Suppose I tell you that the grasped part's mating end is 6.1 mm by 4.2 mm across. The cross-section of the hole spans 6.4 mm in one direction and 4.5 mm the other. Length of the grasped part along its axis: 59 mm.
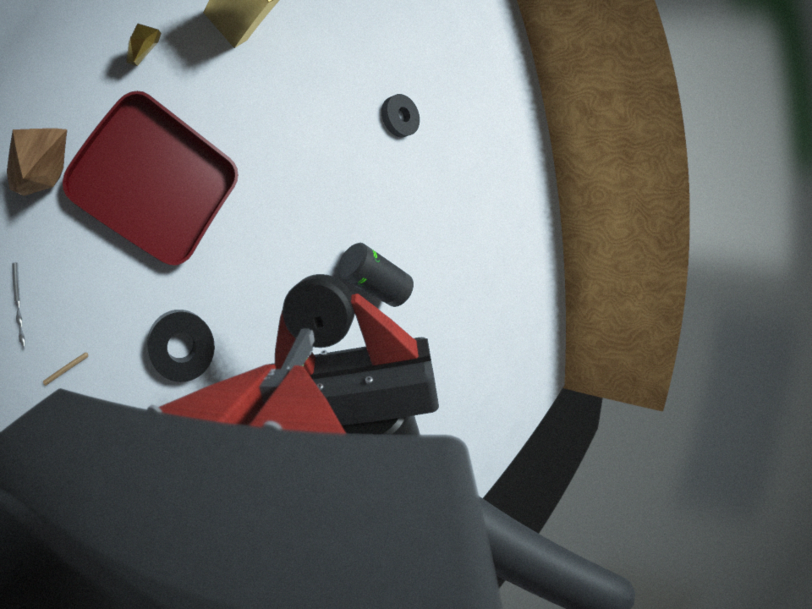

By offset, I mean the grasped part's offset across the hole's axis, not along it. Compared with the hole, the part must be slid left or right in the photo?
Left
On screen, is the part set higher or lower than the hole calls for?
higher
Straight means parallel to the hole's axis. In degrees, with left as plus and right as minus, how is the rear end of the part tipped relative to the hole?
-1.8°
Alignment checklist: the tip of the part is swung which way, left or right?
left
